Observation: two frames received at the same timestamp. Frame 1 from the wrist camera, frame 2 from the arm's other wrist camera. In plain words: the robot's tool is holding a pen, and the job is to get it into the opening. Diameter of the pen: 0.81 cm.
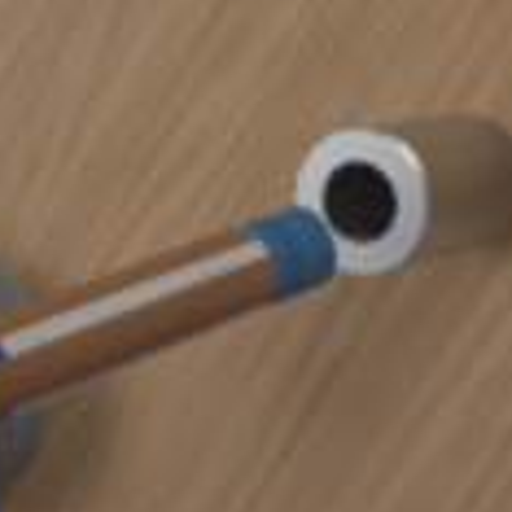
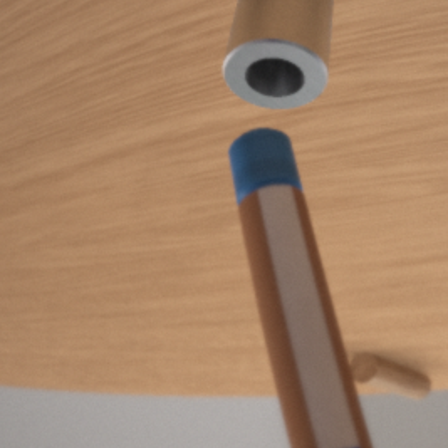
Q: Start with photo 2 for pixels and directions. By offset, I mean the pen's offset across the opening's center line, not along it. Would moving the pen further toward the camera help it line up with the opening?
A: No

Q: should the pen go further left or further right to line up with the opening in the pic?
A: further right

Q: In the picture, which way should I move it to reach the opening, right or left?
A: right

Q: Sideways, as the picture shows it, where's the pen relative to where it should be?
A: Too far left

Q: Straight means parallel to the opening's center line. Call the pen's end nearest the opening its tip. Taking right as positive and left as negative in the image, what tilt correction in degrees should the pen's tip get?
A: 15°

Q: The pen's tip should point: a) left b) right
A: b
